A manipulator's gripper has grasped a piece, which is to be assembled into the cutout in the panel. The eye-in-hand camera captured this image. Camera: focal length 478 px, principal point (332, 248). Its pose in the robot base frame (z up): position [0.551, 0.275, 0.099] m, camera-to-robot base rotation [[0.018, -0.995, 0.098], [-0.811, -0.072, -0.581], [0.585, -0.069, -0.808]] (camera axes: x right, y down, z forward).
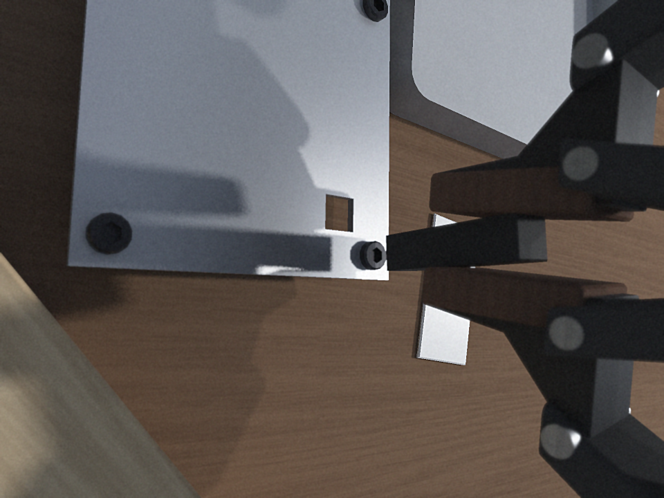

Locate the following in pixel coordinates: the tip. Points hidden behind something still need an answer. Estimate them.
(398, 253)
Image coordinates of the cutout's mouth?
(339, 213)
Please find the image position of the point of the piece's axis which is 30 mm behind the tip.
(514, 239)
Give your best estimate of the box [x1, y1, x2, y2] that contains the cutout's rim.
[325, 193, 353, 232]
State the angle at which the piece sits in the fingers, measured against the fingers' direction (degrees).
14 degrees
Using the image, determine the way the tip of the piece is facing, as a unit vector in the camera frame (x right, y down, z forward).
[-0.52, 0.09, 0.85]
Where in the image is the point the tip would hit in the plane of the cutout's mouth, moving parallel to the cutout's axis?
(372, 256)
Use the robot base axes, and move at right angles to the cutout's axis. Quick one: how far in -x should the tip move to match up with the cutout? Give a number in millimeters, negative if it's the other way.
-9.0
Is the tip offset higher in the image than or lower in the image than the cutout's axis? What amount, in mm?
lower, 10.7 mm
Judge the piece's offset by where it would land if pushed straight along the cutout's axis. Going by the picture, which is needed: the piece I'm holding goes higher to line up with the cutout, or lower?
higher
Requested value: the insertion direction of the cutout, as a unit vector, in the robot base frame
[0.00, 0.00, -1.00]
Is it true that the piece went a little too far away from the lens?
Yes
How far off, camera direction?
7.7 mm too far from the camera.
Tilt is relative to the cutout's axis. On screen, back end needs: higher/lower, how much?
Lower, 2°
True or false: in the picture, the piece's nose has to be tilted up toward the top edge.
True
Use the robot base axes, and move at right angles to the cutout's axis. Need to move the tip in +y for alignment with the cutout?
yes
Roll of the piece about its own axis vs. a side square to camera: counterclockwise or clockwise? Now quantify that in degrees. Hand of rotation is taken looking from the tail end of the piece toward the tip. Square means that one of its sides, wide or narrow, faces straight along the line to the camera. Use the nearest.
clockwise, 7 degrees
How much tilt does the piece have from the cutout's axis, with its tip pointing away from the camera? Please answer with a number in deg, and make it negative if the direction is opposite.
4
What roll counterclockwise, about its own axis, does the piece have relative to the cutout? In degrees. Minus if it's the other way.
2
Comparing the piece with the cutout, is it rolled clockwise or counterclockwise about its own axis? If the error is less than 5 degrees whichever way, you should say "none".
none
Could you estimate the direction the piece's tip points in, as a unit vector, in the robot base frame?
[-0.01, -0.08, -1.00]
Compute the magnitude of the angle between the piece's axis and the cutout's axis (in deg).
4 degrees
